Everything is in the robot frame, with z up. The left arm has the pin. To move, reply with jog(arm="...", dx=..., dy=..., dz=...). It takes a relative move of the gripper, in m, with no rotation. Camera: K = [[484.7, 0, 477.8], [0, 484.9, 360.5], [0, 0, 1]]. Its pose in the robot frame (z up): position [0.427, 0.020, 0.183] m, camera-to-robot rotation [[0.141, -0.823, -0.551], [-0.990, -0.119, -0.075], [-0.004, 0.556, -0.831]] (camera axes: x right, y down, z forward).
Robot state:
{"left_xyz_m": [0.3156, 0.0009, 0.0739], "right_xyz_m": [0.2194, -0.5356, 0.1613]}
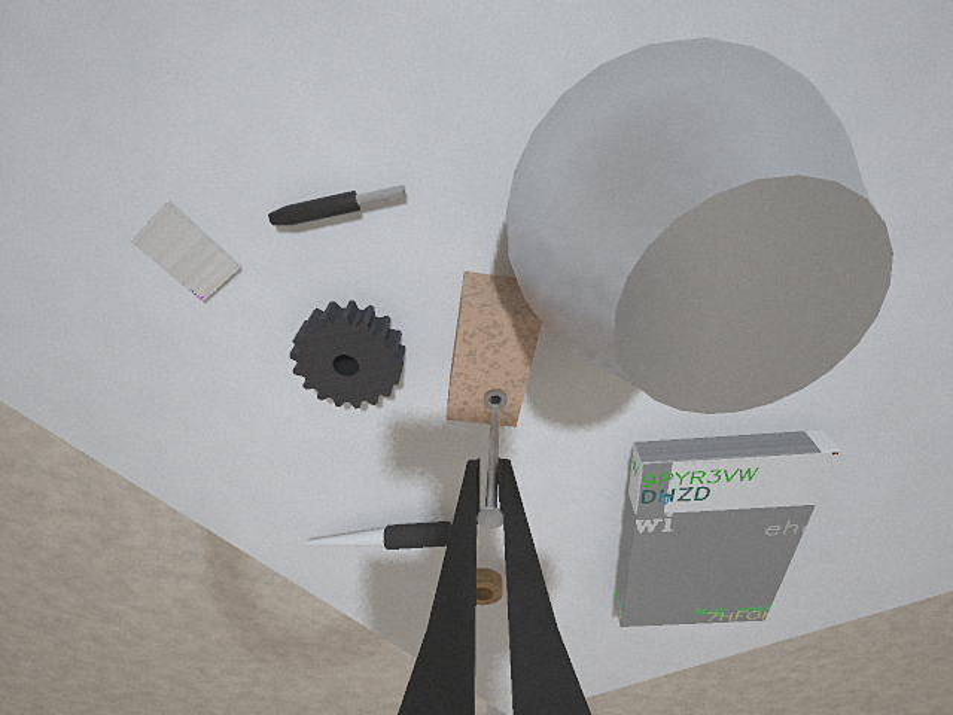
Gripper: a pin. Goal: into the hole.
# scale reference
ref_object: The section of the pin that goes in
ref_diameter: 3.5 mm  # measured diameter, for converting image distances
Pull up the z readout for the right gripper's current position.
0.1613
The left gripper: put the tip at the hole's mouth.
jog(arm="left", dx=-0.0008, dy=-0.0001, dz=-0.0031)
